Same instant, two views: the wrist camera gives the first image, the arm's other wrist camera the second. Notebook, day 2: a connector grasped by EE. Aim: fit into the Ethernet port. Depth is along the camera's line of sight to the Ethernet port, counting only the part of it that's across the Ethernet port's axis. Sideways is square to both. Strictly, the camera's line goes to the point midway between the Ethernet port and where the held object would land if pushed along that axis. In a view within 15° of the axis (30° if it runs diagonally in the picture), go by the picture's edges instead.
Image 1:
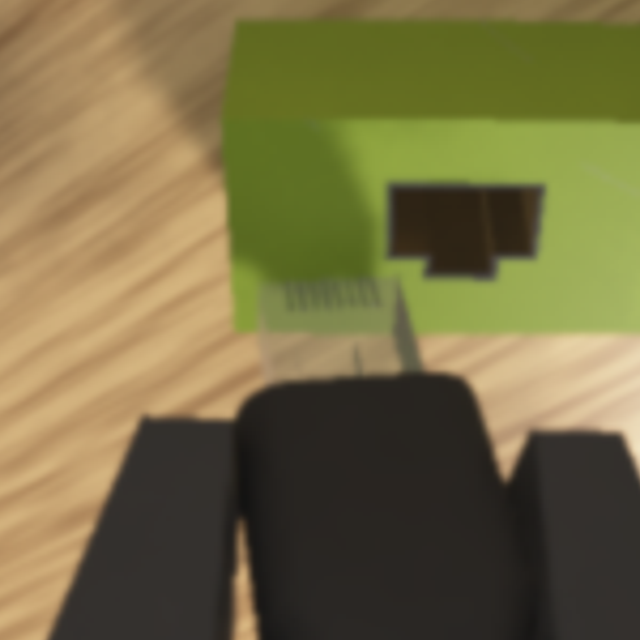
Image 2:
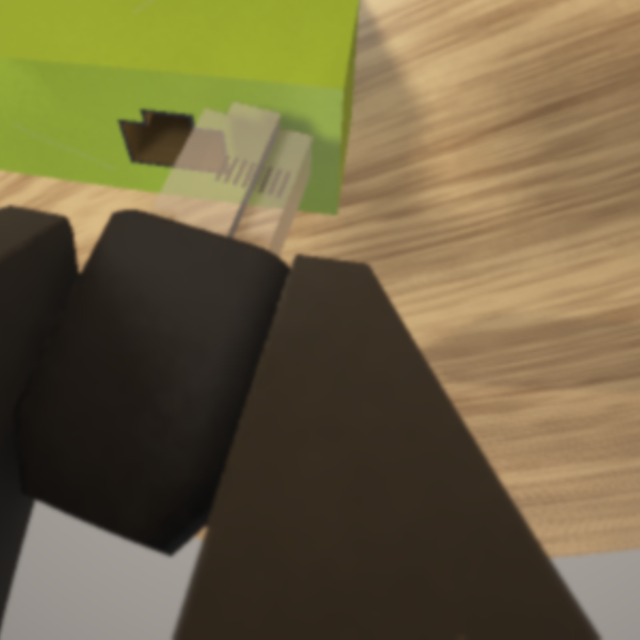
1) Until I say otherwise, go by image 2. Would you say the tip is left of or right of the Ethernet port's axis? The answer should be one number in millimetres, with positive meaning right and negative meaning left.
9
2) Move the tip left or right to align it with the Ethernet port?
Left
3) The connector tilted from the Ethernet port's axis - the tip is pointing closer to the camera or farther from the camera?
Closer
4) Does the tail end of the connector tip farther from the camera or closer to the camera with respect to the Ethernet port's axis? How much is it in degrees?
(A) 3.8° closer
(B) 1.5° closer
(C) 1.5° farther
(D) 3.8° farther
D
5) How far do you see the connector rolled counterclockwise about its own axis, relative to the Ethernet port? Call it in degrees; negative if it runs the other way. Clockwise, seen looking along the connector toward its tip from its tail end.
-2.3
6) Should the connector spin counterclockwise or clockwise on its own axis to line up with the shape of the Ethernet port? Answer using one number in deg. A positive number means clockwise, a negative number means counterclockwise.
-2.3
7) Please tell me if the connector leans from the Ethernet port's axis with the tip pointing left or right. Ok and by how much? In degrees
8.0° right
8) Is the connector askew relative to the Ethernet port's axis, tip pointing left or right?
Right
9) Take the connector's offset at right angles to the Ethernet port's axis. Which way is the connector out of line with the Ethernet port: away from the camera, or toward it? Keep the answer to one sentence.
It is out of line toward the camera.
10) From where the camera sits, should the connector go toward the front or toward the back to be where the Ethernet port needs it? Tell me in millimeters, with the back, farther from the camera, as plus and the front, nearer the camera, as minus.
+10 mm
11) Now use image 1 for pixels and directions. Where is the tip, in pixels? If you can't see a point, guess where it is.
(326, 309)
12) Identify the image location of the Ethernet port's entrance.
(464, 221)
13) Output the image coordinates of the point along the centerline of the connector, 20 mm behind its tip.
(364, 480)
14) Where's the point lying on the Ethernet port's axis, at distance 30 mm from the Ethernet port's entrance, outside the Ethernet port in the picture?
(492, 493)
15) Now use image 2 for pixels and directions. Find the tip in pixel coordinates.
(259, 141)
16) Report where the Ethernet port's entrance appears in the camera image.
(174, 147)
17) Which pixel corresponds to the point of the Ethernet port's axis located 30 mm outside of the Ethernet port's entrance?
(99, 386)
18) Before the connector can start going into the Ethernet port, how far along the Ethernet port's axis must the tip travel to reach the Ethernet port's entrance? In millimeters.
3 mm
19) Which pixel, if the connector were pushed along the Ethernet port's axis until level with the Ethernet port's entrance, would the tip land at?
(265, 118)
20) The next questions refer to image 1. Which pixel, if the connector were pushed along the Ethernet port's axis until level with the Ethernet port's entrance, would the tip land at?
(327, 284)
